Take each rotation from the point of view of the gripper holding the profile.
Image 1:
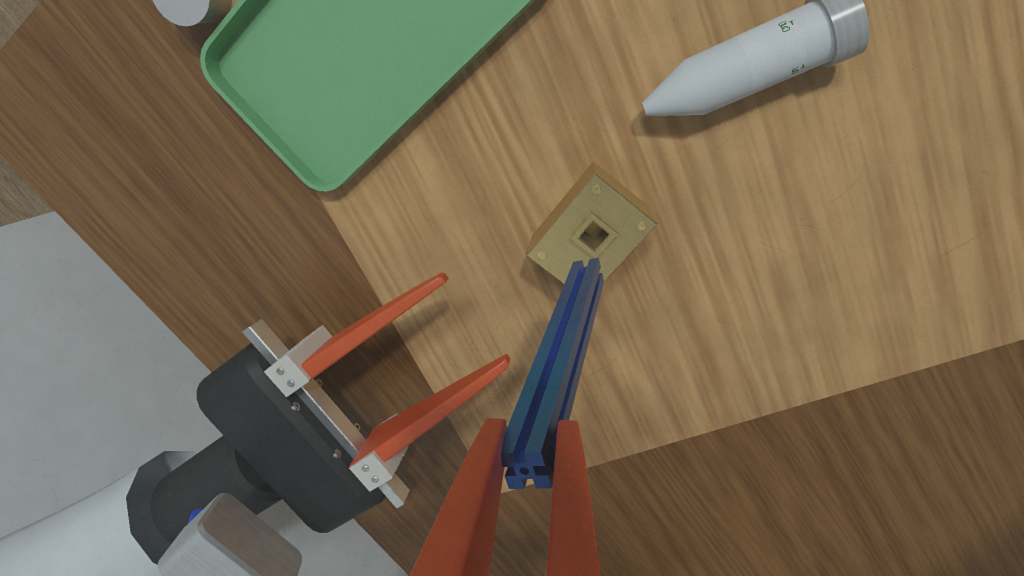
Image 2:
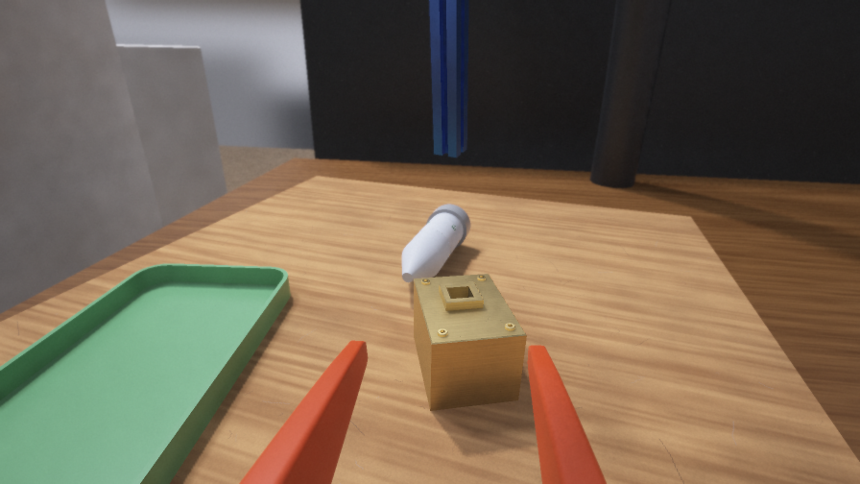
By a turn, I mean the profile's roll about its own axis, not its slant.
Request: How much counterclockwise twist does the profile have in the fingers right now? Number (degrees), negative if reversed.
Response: 12

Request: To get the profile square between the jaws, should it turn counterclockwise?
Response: no
